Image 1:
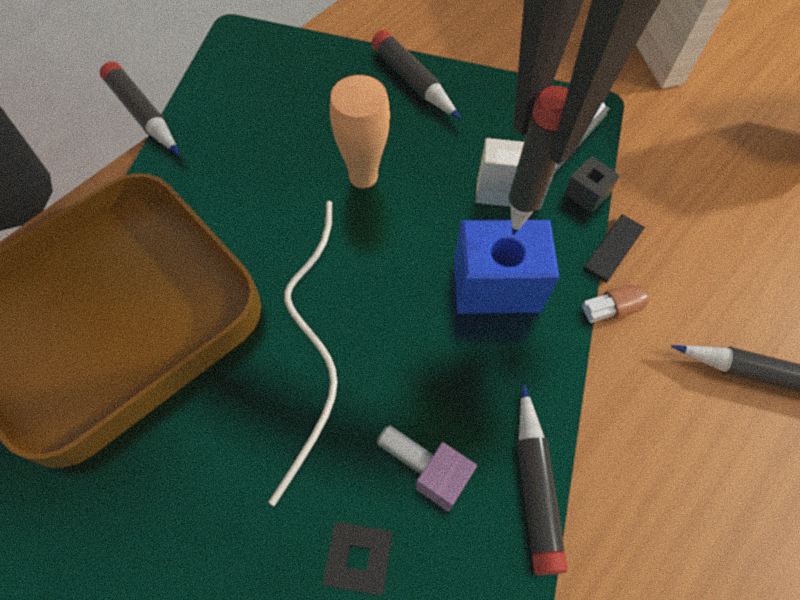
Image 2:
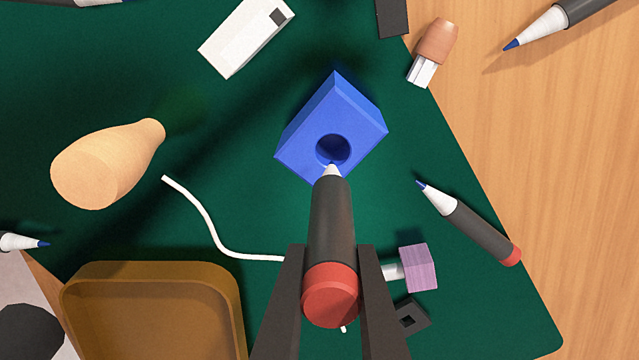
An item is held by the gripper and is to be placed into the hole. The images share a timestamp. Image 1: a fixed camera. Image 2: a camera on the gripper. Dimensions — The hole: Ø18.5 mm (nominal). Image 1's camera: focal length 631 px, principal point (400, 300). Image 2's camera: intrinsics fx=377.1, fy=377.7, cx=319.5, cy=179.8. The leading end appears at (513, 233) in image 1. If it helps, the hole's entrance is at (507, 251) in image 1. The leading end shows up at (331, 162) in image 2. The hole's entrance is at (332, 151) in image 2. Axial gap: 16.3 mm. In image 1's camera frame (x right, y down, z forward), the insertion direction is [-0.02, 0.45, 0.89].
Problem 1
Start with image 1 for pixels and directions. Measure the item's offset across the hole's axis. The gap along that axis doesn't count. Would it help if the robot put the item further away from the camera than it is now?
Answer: No

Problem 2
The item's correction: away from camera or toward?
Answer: Toward the camera.

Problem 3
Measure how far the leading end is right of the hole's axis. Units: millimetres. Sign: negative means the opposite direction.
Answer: 0.0

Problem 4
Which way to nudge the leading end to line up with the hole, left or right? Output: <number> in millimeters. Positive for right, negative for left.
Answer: 0.0

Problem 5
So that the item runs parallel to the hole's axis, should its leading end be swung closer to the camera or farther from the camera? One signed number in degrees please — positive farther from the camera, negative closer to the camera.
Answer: 0

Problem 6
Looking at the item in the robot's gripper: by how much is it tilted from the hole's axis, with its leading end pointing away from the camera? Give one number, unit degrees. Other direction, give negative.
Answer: 0

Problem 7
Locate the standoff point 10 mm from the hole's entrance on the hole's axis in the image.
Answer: (510, 241)

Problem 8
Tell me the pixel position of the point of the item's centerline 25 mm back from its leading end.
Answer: (522, 206)

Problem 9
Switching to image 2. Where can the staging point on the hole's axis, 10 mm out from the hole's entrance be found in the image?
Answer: (332, 158)

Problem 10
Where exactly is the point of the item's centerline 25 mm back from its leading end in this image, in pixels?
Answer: (331, 185)

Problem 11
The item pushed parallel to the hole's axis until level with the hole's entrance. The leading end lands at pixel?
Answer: (331, 149)

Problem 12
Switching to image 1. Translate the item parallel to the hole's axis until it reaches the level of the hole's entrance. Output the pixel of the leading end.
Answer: (508, 250)

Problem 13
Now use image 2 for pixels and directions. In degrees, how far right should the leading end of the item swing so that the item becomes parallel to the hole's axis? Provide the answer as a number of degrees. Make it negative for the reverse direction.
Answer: 0
